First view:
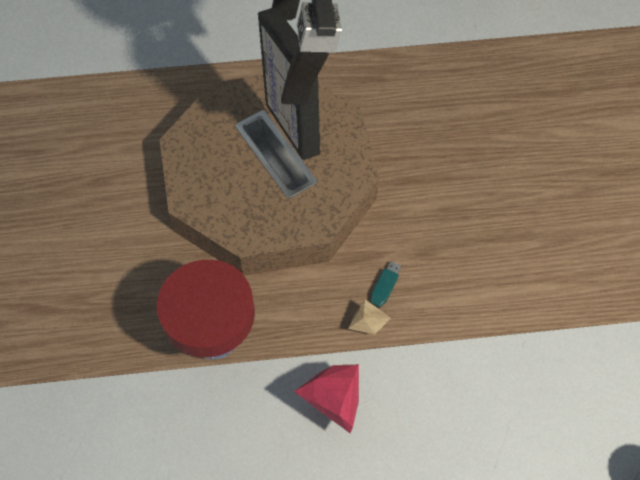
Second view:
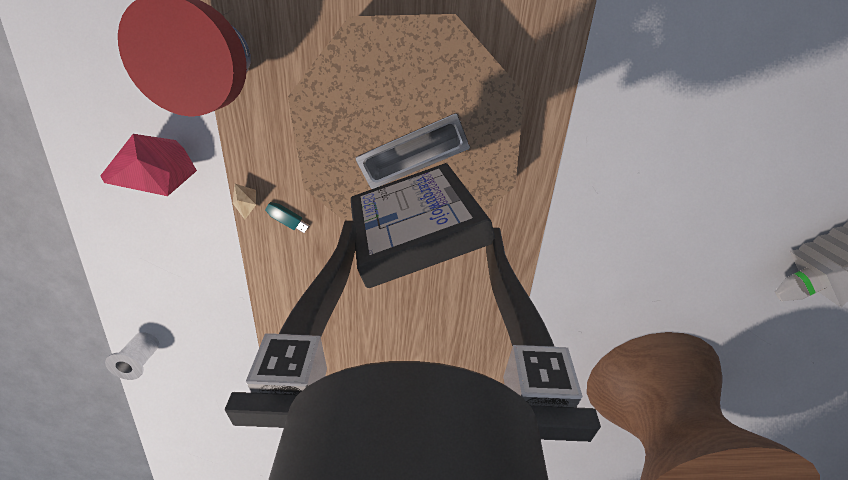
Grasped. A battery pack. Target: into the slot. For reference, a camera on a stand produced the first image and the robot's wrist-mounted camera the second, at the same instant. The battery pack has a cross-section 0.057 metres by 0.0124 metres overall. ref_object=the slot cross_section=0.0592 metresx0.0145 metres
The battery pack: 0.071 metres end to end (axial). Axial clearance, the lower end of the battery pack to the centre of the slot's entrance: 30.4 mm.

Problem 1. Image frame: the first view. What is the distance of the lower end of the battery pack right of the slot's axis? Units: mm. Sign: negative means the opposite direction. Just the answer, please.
12

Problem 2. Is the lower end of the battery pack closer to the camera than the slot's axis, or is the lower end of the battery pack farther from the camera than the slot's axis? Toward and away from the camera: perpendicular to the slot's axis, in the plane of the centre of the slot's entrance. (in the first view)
closer

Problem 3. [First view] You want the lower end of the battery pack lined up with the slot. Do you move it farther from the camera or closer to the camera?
farther

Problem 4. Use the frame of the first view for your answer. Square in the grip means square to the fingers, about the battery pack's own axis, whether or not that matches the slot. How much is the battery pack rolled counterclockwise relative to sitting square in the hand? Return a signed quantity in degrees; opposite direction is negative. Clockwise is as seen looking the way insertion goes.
19

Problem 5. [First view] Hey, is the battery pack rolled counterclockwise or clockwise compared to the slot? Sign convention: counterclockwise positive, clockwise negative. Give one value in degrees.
-7

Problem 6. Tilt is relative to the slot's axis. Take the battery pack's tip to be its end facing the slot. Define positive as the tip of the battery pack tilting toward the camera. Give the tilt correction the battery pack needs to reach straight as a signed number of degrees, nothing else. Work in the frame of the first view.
-12
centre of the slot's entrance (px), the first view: (275, 152)
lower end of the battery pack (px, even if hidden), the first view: (292, 129)
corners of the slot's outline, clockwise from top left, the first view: (242, 125), (261, 116), (309, 179), (290, 190)
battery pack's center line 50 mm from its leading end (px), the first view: (288, 65)
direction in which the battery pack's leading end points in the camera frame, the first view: [0.02, 0.64, 0.77]
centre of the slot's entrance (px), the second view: (412, 153)
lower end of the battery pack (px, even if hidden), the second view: (402, 189)
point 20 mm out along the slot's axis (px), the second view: (410, 163)
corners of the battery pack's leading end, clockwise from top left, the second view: (350, 197), (446, 163), (451, 181), (358, 214)
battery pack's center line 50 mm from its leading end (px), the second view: (418, 230)
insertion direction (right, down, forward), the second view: [0.02, -0.48, 0.88]
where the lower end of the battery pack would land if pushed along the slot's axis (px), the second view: (405, 171)
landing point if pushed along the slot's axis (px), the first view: (293, 155)

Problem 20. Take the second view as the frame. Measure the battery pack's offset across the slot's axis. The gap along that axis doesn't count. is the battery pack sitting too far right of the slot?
no

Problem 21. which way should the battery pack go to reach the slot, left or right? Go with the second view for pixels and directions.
right
